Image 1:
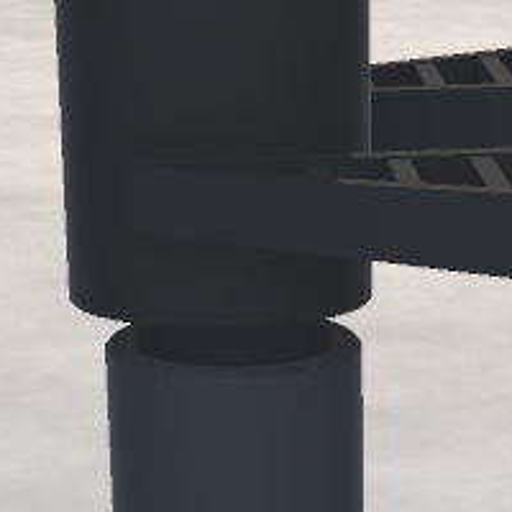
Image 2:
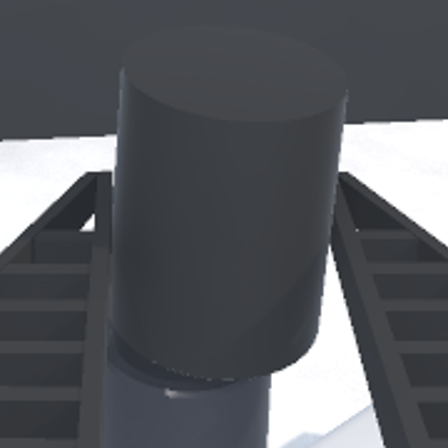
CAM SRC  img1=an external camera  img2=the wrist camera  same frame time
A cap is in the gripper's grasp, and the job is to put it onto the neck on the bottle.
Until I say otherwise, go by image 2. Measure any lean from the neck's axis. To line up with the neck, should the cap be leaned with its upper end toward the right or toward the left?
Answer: Its upper end should be leaned toward the left.
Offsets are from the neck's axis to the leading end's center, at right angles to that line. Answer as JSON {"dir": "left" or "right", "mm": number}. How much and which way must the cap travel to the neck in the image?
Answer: {"dir": "left", "mm": 3.3}
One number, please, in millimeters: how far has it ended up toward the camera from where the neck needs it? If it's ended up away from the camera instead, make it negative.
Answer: -1.0 mm
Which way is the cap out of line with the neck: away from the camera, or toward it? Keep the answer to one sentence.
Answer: It is out of line away from the camera.
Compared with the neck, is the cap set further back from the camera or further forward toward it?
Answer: Further back
